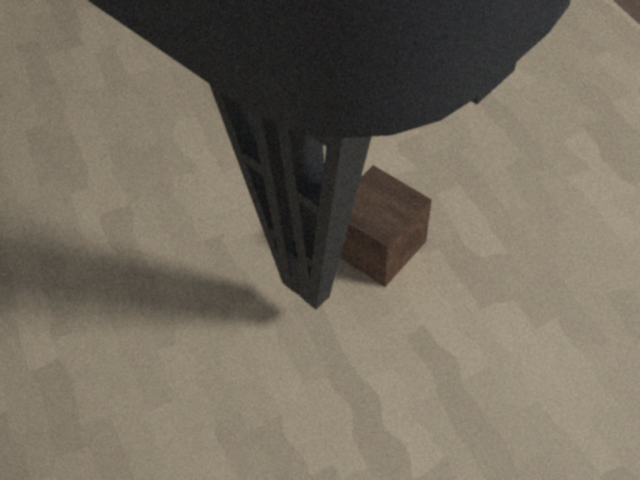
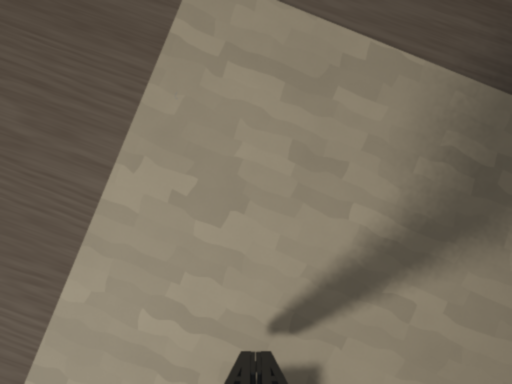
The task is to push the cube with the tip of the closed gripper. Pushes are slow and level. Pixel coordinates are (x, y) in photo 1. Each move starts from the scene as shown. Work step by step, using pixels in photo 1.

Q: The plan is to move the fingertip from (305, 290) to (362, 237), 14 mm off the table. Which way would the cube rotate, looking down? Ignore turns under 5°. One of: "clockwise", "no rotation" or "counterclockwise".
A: Center of mass: (378, 226)
The line of the push goes through the center of mass.
That leaves almost no lever to turn it.
Answer: no rotation

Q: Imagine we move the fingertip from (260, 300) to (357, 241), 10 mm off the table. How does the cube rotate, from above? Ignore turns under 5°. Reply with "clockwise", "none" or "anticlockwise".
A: Center of mass: (378, 226)
The line of the push goes through the center of mass.
That leaves almost no lever to turn it.
Answer: none

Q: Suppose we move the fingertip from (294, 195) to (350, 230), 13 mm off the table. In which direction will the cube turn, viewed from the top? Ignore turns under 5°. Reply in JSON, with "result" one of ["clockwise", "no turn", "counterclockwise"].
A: Center of mass: (378, 226)
Looking along the push, its line passes 8 mm right of the center of mass.
Pushing on the right turns it counterclockwise.
Answer: {"result": "counterclockwise"}
